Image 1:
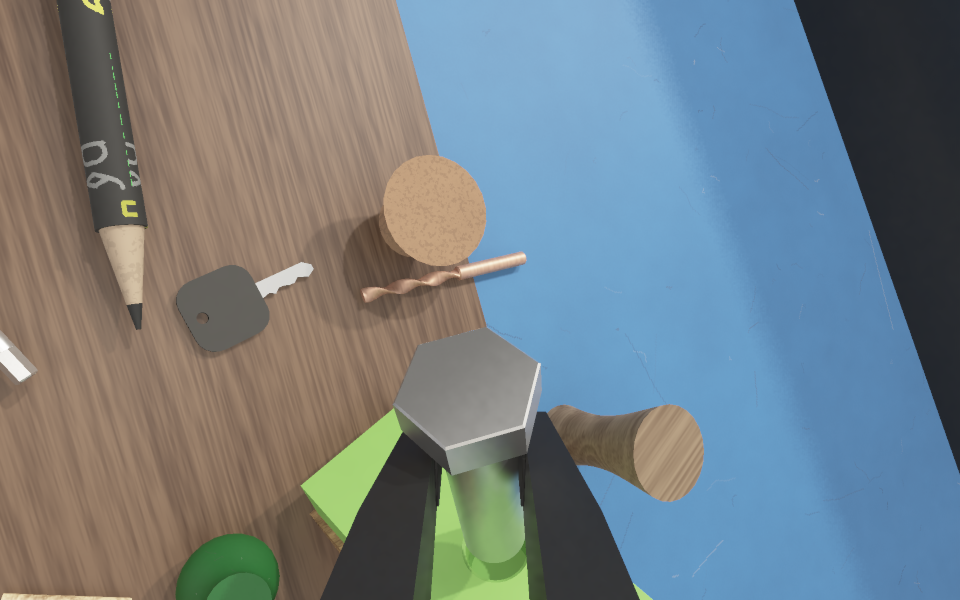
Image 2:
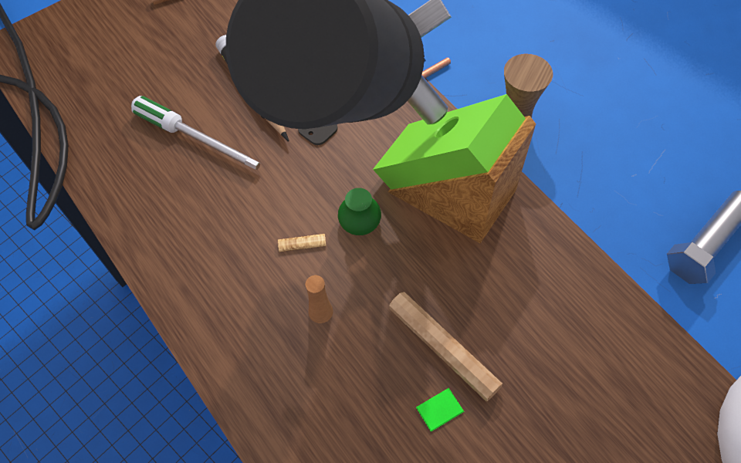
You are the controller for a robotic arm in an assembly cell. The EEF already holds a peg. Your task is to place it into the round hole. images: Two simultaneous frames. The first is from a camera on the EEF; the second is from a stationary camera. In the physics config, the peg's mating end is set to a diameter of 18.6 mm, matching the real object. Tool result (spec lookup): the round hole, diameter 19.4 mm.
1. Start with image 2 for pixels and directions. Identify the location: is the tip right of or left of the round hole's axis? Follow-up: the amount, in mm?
Right, 0.4 mm
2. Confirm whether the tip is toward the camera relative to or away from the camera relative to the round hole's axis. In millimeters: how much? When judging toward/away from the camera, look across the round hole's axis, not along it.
Away, 0.1 mm
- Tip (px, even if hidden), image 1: (495, 534)
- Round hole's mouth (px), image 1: (496, 546)
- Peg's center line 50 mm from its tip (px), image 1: (479, 448)
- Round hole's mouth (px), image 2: (446, 127)
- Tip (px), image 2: (438, 117)
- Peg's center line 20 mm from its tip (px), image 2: (420, 95)
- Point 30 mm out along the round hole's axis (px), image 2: (419, 94)
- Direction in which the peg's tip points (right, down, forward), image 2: [0.64, 0.68, 0.36]
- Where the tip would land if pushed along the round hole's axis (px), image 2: (446, 126)
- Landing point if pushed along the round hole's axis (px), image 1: (497, 546)
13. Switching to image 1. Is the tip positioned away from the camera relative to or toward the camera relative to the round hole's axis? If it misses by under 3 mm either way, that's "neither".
neither
